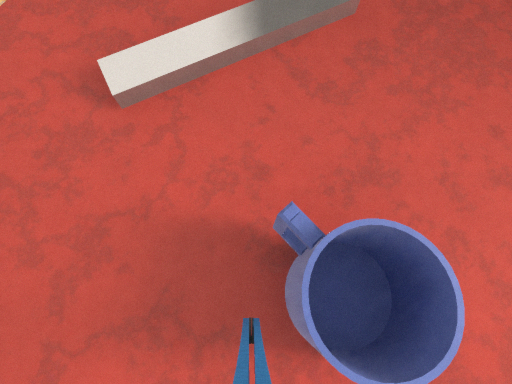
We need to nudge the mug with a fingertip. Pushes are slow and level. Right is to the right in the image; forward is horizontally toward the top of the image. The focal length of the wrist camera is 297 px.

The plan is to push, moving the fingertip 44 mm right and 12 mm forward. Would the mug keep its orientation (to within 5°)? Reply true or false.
true

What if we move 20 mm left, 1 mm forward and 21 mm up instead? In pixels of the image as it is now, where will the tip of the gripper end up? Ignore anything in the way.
(209, 323)

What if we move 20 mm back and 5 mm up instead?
(251, 364)
